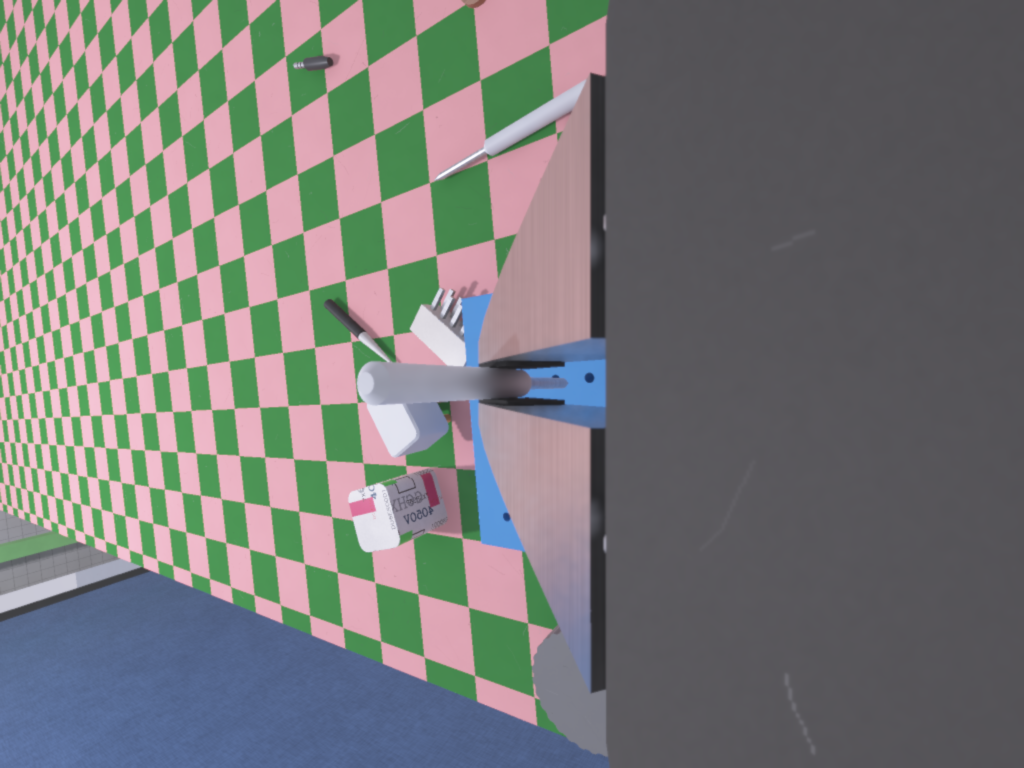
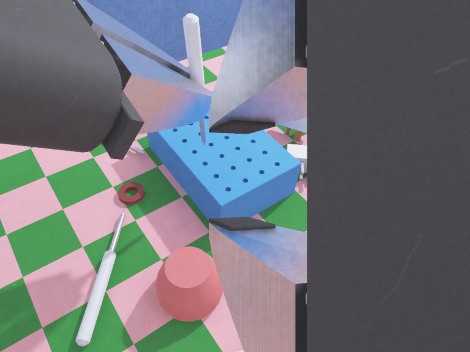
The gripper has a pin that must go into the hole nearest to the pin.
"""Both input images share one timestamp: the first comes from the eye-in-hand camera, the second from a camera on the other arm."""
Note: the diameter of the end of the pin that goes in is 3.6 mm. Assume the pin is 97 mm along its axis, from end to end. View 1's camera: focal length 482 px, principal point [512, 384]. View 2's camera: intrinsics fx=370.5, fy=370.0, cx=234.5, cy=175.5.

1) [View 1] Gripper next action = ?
Tilt the pin's tail end 3.4° toward the bottom of the picture and 6.6° away from the viewer, pivoting on its tip. Move the pin 0.0007 m toward the top of the picture. Then guide it straight in.
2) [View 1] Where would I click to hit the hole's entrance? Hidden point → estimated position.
[589, 377]
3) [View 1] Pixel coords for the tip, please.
[567, 383]
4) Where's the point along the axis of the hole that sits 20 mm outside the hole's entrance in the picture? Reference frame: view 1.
[565, 381]
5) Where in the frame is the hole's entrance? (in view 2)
[205, 163]
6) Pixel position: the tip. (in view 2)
[204, 145]
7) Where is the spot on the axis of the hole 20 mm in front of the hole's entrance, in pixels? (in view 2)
[204, 143]
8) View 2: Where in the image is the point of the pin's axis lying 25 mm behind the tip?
[201, 120]
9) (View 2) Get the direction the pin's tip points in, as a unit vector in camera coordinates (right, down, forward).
[0.00, 0.58, 0.82]
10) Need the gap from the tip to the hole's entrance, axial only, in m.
0.0172
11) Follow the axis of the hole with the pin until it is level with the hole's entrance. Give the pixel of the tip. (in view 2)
[204, 162]
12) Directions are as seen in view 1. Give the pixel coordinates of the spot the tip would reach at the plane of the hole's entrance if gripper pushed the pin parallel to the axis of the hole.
[588, 379]
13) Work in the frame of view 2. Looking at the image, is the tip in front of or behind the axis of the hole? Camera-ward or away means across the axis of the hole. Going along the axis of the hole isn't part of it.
behind
